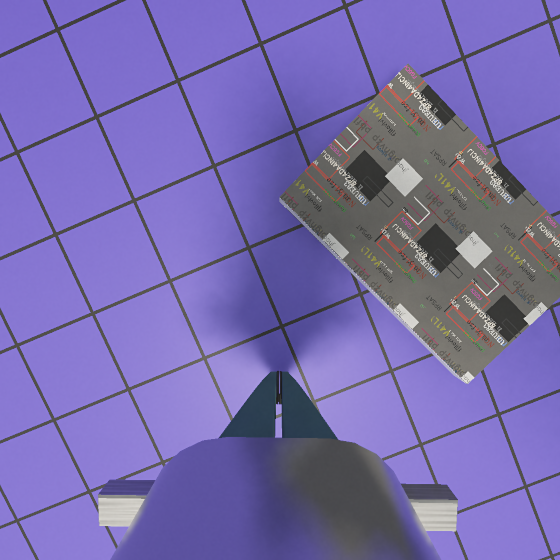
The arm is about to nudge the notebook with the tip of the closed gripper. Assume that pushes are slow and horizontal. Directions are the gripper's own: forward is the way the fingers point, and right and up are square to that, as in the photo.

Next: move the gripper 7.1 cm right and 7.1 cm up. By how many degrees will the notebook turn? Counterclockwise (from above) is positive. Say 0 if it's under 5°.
0
